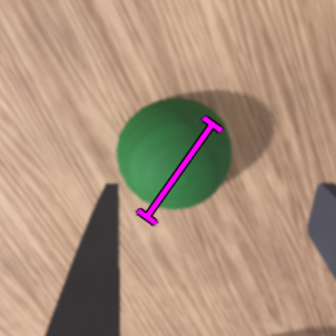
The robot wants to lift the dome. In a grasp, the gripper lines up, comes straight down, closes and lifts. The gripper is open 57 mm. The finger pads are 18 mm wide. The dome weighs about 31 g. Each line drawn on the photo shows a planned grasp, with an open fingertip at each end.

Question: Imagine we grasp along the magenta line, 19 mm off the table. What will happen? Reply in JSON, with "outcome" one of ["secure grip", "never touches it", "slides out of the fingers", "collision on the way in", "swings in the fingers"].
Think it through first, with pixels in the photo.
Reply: Open fingertips: (146, 216) and (212, 124)
Way in: clear.
The fingers overlap it by 10 mm from their tips.
They meet a corner or a slope.
That's too steep for friction to hold.
Answer: {"outcome": "slides out of the fingers"}
